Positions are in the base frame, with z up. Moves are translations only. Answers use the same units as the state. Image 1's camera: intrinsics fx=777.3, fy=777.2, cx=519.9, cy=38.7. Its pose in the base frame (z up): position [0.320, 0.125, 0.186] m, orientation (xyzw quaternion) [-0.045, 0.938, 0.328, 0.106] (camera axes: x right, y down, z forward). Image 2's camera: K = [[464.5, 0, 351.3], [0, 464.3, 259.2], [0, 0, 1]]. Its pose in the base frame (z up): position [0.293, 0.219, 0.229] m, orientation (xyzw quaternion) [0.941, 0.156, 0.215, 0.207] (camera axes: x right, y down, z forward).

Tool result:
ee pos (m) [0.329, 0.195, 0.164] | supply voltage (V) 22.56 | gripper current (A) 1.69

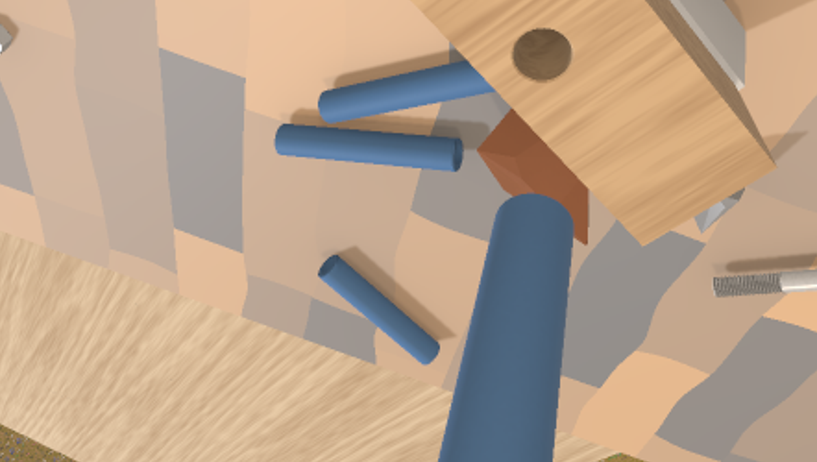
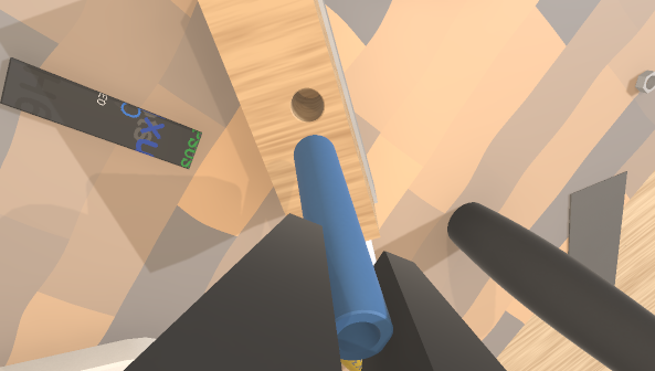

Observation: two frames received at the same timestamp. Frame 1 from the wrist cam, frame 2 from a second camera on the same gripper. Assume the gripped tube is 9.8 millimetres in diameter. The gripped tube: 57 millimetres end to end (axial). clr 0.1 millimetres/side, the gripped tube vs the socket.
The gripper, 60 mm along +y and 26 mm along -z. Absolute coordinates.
[0.329, 0.255, 0.138]
